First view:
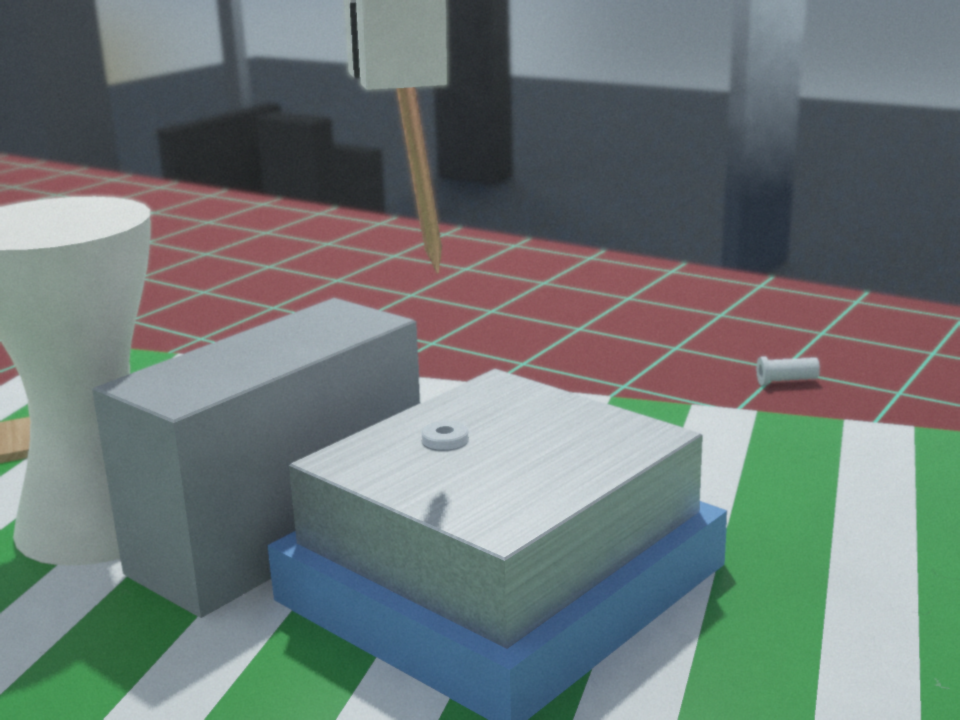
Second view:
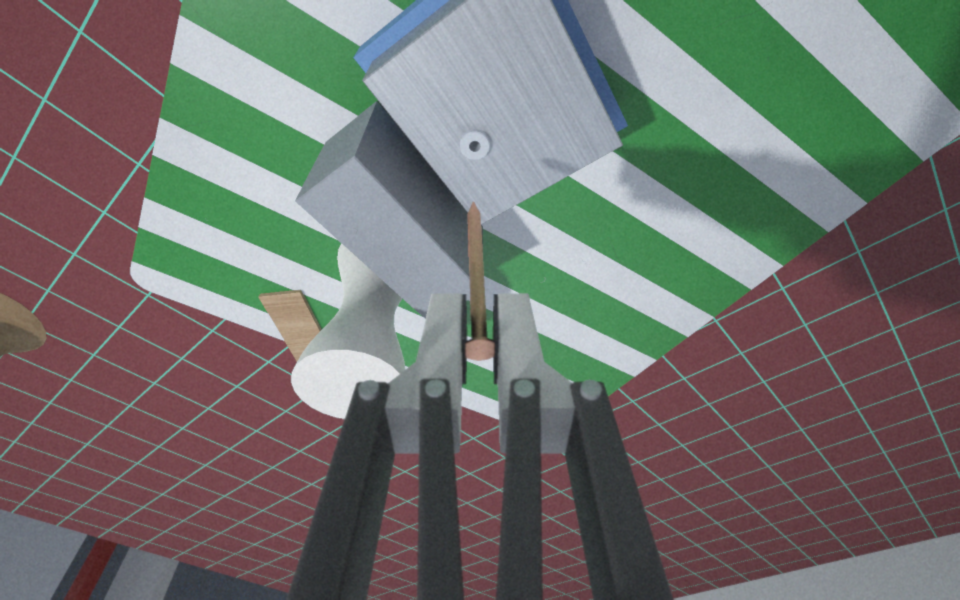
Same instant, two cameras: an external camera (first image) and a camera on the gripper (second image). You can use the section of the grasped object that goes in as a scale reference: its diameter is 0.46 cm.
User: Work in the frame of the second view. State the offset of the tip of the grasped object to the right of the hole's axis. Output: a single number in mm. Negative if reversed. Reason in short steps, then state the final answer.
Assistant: Leading end at (473, 202), hole at (474, 146)
Gap along the axis ≈ 45.0 mm
Pushed straight in, it lands at (474, 146)
Its miss has a component of 0.4 px to the left
Scale that way ≈ 2.34 px/mm
Offset = 0.4 / 2.34 = 0.2 mm
=> -0.2
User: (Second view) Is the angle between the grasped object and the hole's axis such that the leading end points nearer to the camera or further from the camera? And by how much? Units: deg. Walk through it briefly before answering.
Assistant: Leading end at (473, 202)
50 mm back along its center line: (478, 309)
If it were straight, that would be at (471, 295)
The difference has a component of 15.7 px further from the camera
At about 2.52 px/mm, that's 15.7 / 2.52 = 6.2 mm
Its rear end leans asin(6.2 / 50) = 7° that way, so its leading end points nearer to the camera
=> Nearer, 7°
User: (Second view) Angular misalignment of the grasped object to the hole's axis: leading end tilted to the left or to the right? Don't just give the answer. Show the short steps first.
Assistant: Leading end at (473, 202)
50 mm back along its center line: (478, 309)
If it were straight, that would be at (471, 295)
The difference has a component of 6.8 px to the right
At about 3.44 px/mm, that's 6.8 / 3.44 = 2.0 mm
Its rear end leans asin(2.0 / 50) = 2° that way, so its leading end points to the left
=> Left
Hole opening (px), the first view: (444, 430)
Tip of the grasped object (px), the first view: (437, 272)
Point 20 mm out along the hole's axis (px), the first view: (441, 362)
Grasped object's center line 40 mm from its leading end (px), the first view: (411, 122)
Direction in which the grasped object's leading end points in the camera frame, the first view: [0.14, 0.89, 0.43]
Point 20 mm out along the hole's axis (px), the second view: (474, 168)
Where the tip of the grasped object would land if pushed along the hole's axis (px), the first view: (444, 429)
